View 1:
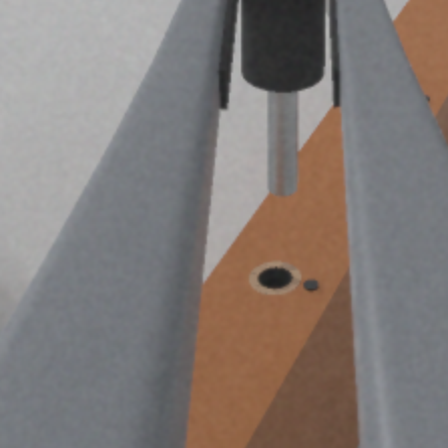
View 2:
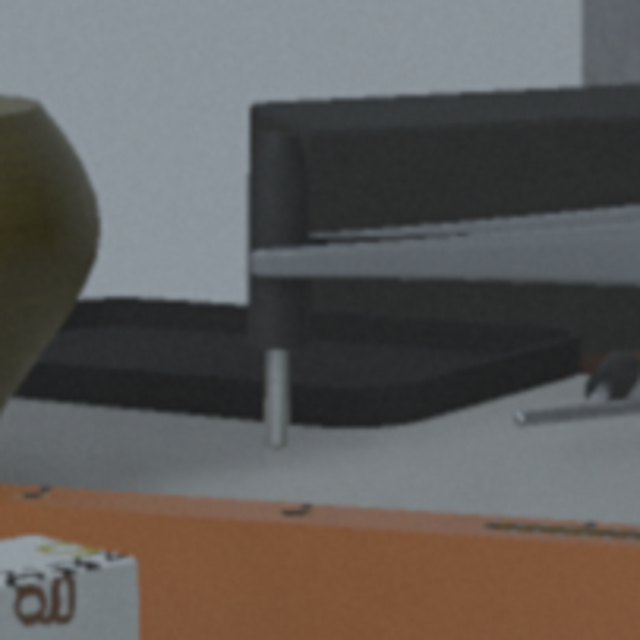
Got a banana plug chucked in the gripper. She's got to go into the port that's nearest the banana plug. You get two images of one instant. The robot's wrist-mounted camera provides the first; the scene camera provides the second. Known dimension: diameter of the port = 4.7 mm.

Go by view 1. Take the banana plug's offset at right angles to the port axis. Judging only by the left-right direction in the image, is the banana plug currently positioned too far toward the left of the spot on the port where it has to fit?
No
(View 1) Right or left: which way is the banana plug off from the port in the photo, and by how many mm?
Right, 1.4 mm
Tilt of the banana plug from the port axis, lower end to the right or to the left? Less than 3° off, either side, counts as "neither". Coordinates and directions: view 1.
neither
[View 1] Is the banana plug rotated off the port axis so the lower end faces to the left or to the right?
Left
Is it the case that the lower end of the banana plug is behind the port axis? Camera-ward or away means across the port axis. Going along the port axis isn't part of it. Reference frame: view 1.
Yes
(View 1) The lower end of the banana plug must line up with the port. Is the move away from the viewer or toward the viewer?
Toward
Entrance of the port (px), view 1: [275, 278]
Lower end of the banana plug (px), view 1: [282, 190]
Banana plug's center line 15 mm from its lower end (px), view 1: [283, 91]
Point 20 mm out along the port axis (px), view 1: [269, 147]
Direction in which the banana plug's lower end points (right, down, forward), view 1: [-0.01, 0.92, 0.39]
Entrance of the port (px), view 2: [294, 512]
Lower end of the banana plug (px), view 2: [276, 447]
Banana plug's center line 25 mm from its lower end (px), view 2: [277, 305]
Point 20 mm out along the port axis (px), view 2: [293, 400]
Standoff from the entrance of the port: 11.5 mm
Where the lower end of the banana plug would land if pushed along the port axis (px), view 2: [277, 511]
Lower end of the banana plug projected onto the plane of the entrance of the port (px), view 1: [285, 263]
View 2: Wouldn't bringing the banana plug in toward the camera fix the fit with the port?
Yes
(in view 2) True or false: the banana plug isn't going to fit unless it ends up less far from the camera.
True
